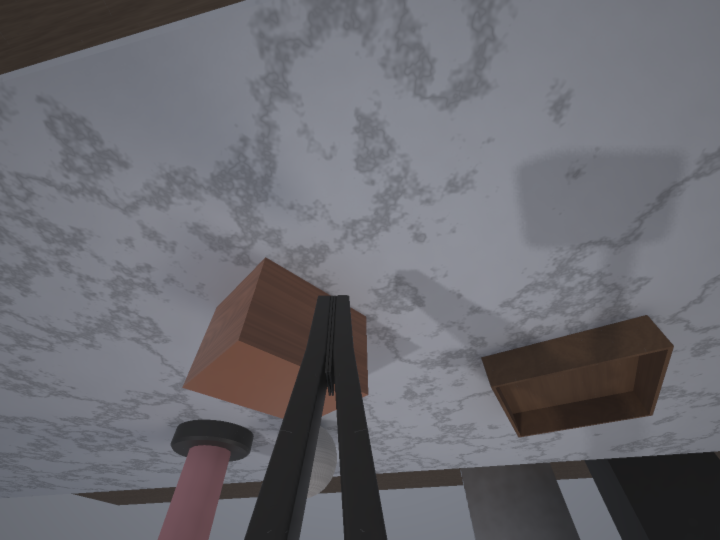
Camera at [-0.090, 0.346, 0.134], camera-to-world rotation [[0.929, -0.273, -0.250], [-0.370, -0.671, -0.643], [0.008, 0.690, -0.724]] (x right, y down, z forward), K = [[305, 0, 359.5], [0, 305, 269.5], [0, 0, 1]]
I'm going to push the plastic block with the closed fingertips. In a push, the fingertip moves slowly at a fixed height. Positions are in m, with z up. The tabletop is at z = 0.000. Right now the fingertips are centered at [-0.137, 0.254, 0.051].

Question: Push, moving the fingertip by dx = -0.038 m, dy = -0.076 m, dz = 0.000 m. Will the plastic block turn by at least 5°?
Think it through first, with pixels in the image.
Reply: The push goes from [334, 309] to [330, 395].
In the image, it goes mostly down.
The center of mass is at [285, 347]. Projected to the push's height, it's at [279, 381].
The push's line passes right of the center of mass.
Pushing down, right of the center of mass, turns it clockwise.
Answer: Yes

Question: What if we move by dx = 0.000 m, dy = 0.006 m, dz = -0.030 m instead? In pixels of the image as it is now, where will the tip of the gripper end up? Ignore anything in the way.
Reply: [332, 254]

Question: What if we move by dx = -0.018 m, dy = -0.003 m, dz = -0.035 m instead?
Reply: [310, 269]
